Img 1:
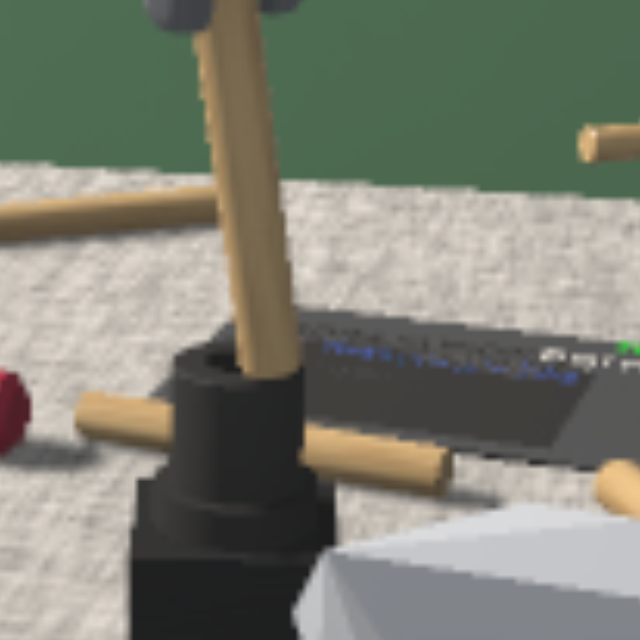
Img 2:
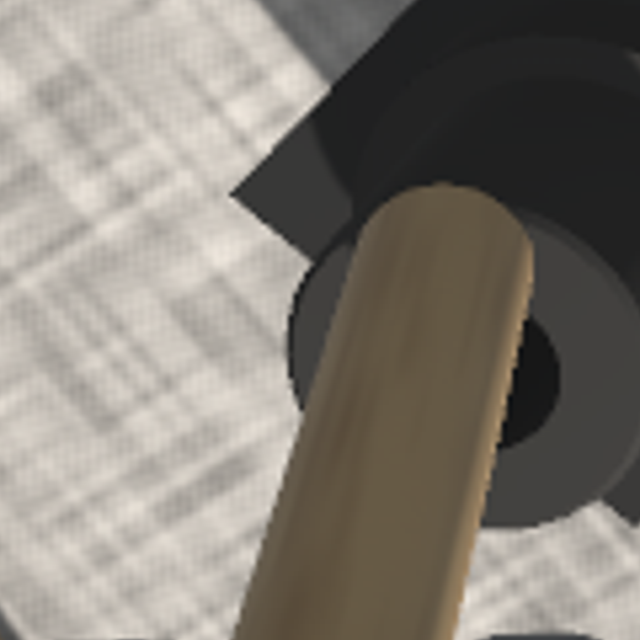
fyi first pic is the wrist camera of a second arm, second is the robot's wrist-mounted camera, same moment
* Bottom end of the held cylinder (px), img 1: (271, 365)
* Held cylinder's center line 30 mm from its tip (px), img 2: (365, 560)

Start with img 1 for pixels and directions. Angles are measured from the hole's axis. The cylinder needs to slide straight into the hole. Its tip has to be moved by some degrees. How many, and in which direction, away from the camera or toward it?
8.6 degrees, toward the camera.

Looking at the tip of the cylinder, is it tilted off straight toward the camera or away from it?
Away
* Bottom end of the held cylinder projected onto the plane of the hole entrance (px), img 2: (451, 254)

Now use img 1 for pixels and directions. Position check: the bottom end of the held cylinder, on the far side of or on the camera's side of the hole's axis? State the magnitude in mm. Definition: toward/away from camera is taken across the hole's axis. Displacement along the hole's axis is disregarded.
Camera's side, 3.7 mm
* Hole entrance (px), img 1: (238, 360)
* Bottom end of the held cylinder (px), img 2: (445, 261)
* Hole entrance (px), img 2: (469, 370)
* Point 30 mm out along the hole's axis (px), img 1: (243, 114)
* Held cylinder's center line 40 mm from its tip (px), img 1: (230, 47)
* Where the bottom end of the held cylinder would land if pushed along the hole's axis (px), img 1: (271, 372)

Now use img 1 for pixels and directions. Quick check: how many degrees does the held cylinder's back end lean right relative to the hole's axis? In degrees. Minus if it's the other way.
-7.9

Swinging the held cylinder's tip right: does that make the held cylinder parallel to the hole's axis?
No

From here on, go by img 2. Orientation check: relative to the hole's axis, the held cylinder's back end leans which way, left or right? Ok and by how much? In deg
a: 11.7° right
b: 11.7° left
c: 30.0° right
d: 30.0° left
a

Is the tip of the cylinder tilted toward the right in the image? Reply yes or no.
no
